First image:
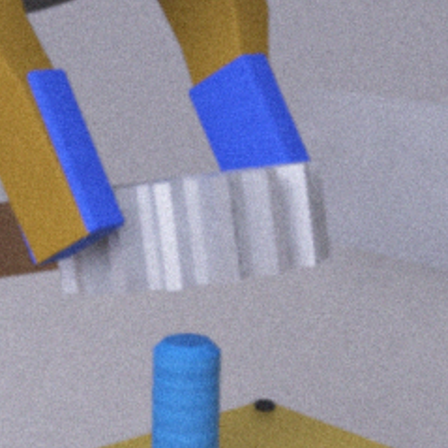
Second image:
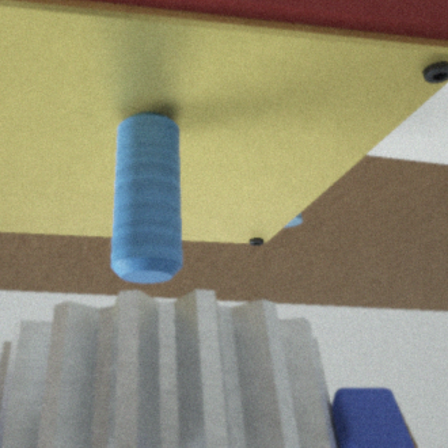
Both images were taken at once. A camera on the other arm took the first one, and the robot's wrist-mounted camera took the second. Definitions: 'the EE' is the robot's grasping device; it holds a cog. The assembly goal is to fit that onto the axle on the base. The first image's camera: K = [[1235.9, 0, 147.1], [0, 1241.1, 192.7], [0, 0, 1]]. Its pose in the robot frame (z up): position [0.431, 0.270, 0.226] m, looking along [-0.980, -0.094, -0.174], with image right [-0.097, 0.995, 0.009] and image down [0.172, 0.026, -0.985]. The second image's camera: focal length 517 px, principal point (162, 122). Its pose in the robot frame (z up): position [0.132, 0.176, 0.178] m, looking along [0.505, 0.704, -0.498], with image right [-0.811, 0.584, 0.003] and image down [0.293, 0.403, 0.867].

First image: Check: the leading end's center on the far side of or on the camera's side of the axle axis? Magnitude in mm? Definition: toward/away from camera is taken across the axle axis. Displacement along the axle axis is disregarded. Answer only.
Far side, 2.3 mm
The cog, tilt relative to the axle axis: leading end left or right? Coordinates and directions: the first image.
Right
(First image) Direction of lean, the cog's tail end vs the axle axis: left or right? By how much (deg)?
Left, 8.2 deg
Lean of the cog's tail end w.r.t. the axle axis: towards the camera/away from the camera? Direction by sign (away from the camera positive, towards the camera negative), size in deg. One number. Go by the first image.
+8.2
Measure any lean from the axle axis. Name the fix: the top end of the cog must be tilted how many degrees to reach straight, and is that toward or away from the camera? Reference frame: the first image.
8.2 degrees toward the camera
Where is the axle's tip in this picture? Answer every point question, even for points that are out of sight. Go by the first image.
(187, 340)
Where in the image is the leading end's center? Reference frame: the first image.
(195, 272)
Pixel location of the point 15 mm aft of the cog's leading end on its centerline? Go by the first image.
(186, 198)
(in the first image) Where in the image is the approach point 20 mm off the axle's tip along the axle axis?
(188, 242)
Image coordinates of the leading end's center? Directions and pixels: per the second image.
(161, 352)
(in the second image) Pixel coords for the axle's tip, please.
(146, 277)
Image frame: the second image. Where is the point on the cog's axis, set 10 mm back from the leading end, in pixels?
(162, 416)
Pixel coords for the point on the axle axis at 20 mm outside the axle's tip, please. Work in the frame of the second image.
(145, 396)
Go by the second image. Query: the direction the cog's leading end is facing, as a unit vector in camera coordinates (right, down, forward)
[-0.02, -0.75, 0.66]
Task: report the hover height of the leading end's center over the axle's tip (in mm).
13.2 mm
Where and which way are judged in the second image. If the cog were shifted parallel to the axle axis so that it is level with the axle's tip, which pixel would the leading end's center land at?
(161, 276)
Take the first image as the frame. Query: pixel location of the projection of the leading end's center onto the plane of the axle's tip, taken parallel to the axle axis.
(194, 336)
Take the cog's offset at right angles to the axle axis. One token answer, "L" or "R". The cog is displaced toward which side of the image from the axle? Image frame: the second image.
R
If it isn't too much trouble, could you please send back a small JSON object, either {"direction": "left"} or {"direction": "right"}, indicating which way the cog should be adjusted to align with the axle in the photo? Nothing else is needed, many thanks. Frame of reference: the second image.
{"direction": "left"}
